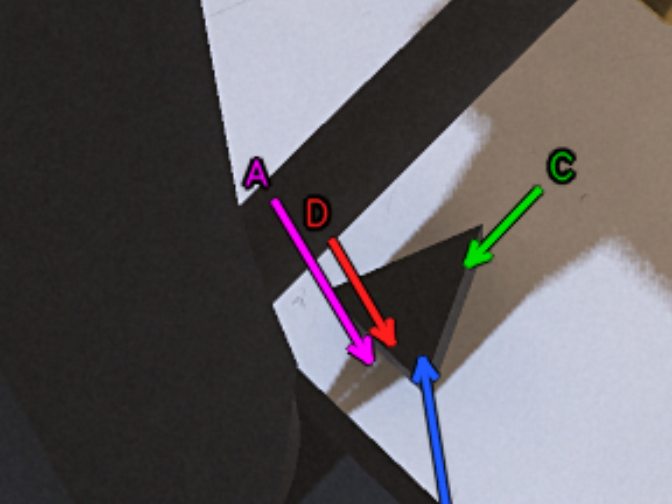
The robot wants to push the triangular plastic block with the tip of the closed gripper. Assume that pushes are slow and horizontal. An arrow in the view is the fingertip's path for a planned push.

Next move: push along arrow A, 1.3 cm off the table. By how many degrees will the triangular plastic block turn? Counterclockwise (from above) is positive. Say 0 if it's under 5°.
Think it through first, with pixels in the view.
The push goes from (275, 202) to (368, 359).
In the view, it goes mostly down.
The center of mass is at (413, 310).
The push's line passes left of the center of mass.
Pushing down, left of the center of mass, turns it counterclockwise.
Answer: 59
